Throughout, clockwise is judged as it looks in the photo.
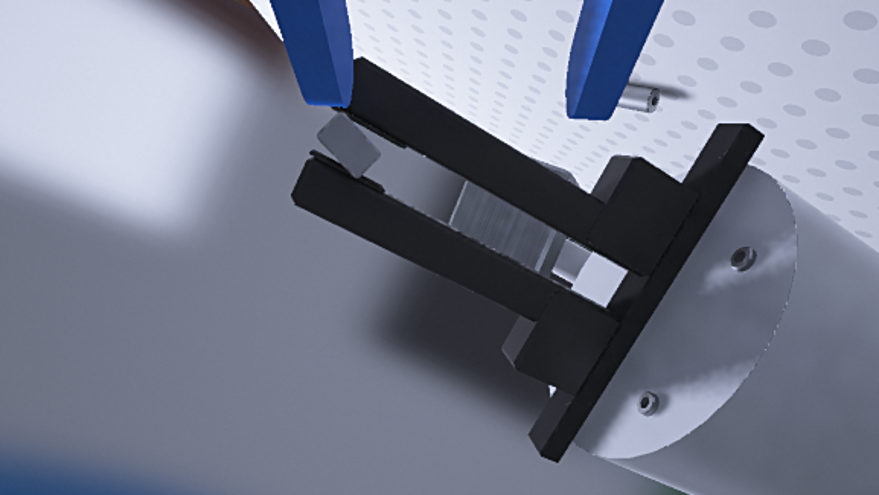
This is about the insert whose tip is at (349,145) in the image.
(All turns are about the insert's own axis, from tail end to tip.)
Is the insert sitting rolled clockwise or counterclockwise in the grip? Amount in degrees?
19° clockwise
